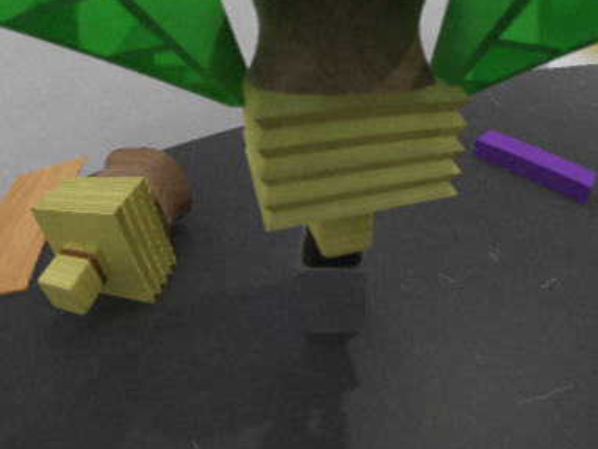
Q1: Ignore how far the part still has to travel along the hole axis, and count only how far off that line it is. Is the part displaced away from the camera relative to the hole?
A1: No
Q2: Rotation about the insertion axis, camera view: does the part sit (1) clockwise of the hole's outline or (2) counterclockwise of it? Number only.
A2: 2
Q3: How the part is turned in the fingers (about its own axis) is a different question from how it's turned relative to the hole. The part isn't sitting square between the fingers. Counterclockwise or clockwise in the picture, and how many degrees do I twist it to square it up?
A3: Clockwise, 20°
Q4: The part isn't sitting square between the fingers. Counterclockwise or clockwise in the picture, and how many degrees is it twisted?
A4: Counterclockwise, 20°
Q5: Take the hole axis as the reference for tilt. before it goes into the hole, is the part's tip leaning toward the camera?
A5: yes
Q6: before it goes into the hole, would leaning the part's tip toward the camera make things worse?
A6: yes
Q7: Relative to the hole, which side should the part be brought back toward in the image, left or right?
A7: Left
